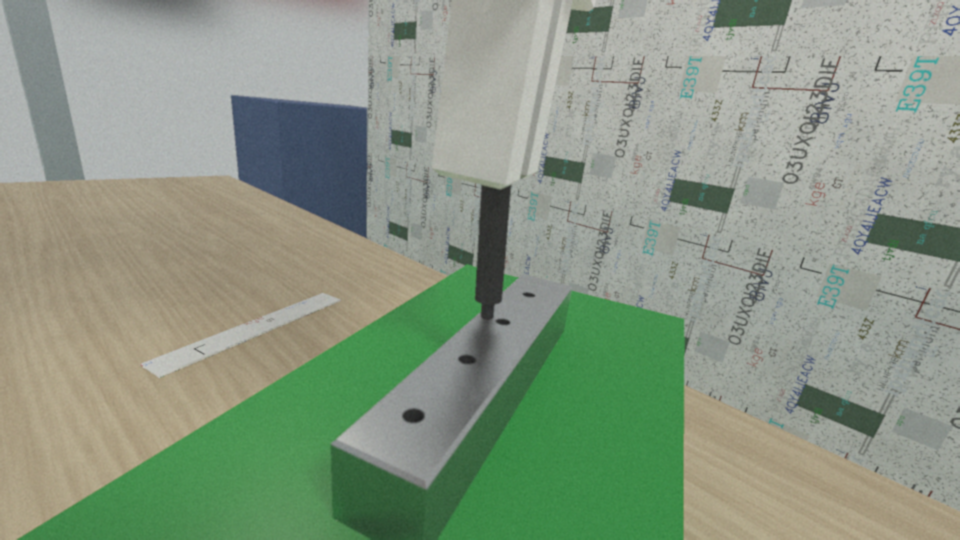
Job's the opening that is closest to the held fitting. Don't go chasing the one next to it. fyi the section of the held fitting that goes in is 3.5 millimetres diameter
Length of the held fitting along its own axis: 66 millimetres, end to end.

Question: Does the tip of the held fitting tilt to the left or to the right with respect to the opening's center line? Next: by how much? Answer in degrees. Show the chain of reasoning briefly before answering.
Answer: Tip at [487, 317]
30 mm back along its center line: [494, 204]
If it were straight, that would be at [500, 204]
The difference has a component of 5.2 px to the left
At about 4.17 px/mm, that's 5.2 / 4.17 = 1.2 mm
Its back end leans asin(1.2 / 30) = 2° that way, so its tip points to the right
Final answer: 2 degrees right

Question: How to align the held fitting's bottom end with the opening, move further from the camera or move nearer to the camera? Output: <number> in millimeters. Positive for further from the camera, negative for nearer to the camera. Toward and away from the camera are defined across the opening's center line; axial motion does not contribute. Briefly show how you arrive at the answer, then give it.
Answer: Tip at [487, 317], opening at [503, 321]
Gap along the axis ≈ 0.2 mm
Pushed straight in, it lands at [487, 317]
Its miss has a component of 2.1 px further from the camera
Scale that way ≈ 1.72 px/mm
Offset = 2.1 / 1.72 = 1.2 mm
Final answer: -1.2

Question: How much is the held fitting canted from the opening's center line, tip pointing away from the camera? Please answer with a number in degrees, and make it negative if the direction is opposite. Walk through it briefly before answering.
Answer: If it were straight, the held fitting would be seen about 64° from end-on
It's seen about 64° from end-on
Its back end leans 64 - 64 = 0°
Final answer: 0

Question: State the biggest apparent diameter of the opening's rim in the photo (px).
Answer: 15

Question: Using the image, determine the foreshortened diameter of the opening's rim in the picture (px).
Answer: 7

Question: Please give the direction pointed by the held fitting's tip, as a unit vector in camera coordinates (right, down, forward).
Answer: [-0.06, 0.94, 0.34]
